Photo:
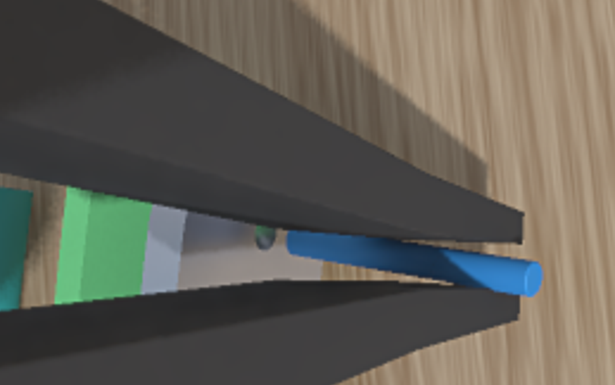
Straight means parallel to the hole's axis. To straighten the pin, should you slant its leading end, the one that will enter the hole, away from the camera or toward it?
toward

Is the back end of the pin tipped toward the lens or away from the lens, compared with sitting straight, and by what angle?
Toward the lens, 4.5°

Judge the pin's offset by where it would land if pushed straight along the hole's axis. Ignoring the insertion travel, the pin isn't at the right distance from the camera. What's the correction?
Bring it closer to the camera.

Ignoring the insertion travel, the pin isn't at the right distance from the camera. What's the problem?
It's too far from the camera.
